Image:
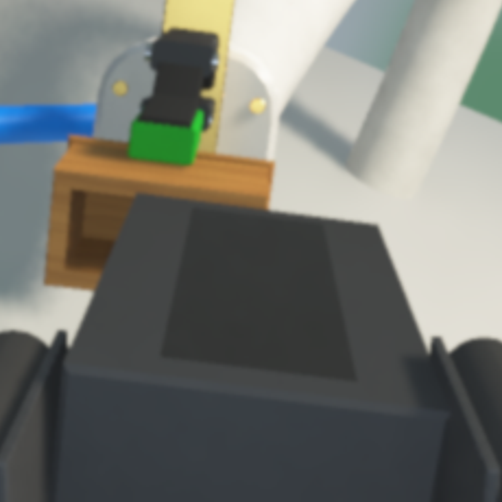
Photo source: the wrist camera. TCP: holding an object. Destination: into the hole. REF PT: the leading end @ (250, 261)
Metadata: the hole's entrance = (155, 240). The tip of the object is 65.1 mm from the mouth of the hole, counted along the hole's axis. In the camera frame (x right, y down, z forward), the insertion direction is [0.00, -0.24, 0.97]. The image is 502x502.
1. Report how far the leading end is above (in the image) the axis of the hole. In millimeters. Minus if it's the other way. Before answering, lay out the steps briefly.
Leading end at (250, 261), hole at (155, 240)
Gap along the axis ≈ 65.1 mm
Pushed straight in, it lands at (251, 168)
Its miss has a component of 72.0 px toward the top of the picture
Scale that way ≈ 4.59 px/mm
Offset = 72.0 / 4.59 = 15.7 mm
So: +15.7
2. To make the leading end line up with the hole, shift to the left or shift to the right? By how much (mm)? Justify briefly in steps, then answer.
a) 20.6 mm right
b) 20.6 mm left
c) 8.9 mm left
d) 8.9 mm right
Leading end at (250, 261), hole at (155, 240)
Gap along the axis ≈ 65.1 mm
Pushed straight in, it lands at (251, 168)
Its miss has a component of 97.5 px to the right
Scale that way ≈ 4.74 px/mm
Offset = 97.5 / 4.74 = 20.6 mm
So: b
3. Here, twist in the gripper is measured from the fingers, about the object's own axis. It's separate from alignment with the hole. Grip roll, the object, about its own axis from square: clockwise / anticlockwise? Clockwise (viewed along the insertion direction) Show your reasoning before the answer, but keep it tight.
Across its leading end, its midline runs from (135, 246) to (364, 276)
Square in the fingers, that would run from (134, 259) to (365, 263)
So it's rolled about 7° clockwise
So: clockwise
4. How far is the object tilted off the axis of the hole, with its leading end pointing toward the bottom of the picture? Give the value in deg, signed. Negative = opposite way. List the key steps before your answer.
Leading end at (250, 261)
50 mm back along its center line: (247, 397)
If it were straight, that would be at (247, 397)
The difference has a component of 0.0 px toward the top of the picture
At about 8.45 px/mm, that's 0.0 / 8.45 = 0.0 mm
Its back end leans asin(0.0 / 50) = 0° that way
So: 0
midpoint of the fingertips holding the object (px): (248, 419)
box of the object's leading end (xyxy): [129, 196, 372, 324]
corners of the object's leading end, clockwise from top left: (141, 196), (372, 226), (356, 324), (129, 295)
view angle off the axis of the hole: 17 deg
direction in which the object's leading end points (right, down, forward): [0.00, -0.24, 0.97]
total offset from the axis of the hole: 25.9 mm
